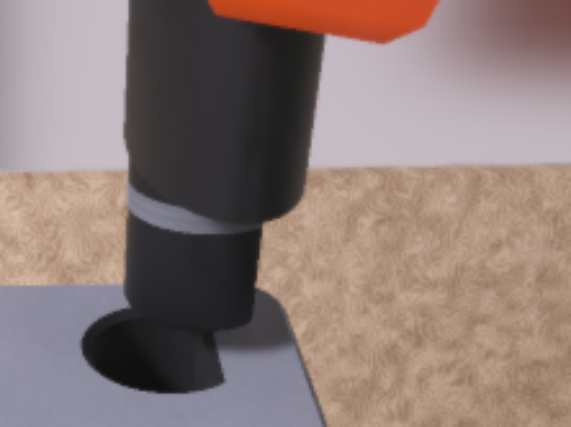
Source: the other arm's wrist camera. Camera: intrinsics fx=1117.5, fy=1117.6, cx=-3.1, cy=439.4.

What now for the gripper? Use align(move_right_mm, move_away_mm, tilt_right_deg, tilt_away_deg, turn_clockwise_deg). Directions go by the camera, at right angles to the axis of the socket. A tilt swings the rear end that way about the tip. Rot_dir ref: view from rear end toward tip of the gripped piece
align(-2.8, -3.3, 1, -3, 2)
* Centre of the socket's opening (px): (164, 346)
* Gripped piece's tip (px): (197, 298)
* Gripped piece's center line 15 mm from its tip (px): (209, 152)
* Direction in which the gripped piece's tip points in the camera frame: [0.03, 0.82, 0.56]
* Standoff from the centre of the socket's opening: 0.39 cm
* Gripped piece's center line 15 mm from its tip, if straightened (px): (211, 155)
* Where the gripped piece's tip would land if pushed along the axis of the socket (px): (194, 331)
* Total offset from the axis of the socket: 0.43 cm
